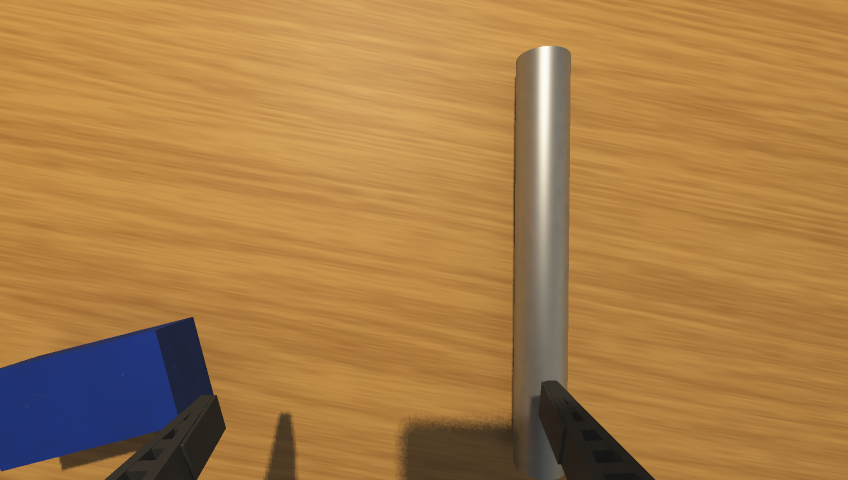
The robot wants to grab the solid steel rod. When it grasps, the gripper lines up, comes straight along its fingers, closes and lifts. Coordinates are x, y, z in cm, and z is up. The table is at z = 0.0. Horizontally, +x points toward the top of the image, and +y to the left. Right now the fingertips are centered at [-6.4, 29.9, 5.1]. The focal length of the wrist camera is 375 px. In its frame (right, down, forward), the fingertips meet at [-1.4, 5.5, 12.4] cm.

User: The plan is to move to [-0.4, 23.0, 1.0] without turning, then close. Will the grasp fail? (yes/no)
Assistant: no

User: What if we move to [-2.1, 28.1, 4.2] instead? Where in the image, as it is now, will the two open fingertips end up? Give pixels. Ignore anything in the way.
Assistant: [286, 278] and [582, 267]

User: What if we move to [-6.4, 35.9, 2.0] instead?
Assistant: [112, 377] and [370, 366]

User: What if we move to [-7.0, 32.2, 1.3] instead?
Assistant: [214, 384] and [457, 374]

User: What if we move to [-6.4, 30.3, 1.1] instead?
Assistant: [261, 368] and [501, 358]

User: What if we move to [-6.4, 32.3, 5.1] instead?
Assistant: [147, 412] and [467, 398]

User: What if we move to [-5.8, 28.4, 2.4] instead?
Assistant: [294, 365] and [554, 354]
